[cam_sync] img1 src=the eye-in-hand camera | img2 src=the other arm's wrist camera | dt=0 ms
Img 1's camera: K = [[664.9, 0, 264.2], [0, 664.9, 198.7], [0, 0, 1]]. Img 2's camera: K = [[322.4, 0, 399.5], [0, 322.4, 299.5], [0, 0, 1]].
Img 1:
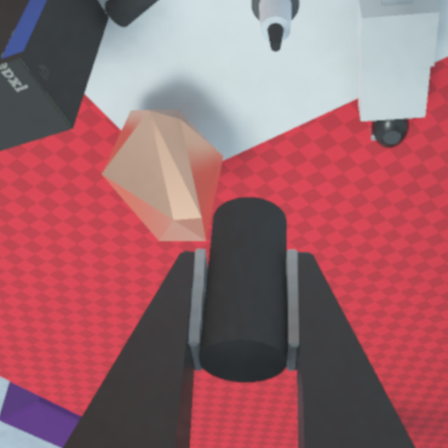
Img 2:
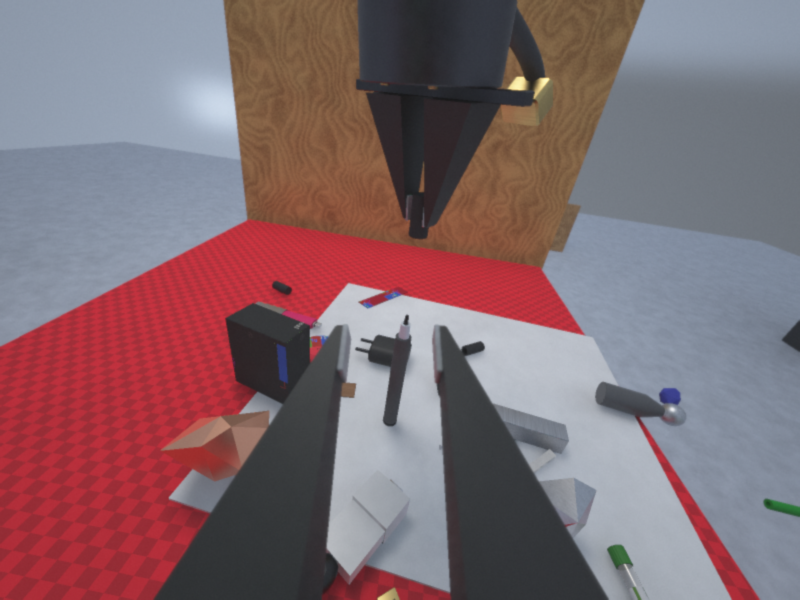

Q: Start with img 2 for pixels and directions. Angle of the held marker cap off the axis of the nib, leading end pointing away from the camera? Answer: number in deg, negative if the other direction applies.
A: +1
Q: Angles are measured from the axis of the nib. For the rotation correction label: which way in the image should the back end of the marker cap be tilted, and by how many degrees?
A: Right, 2°
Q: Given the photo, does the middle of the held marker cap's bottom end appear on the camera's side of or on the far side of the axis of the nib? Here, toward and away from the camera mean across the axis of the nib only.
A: far side
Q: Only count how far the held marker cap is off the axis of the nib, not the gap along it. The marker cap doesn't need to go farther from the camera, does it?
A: No, it doesn't.
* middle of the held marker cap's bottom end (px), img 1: x=249, y=220
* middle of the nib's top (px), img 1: x=275, y=47
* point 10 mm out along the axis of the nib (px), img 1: x=275, y=70
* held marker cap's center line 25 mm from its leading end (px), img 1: x=244, y=342
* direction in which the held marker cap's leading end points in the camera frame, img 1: [0.02, -0.74, 0.67]
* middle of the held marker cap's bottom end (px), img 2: x=418, y=236
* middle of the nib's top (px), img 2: x=407, y=315
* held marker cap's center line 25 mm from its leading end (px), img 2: x=422, y=199
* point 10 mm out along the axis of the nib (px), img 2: x=409, y=304
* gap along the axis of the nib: 62.2 mm
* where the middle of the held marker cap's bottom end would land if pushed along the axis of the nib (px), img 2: x=405, y=310
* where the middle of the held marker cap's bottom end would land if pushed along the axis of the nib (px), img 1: x=255, y=34
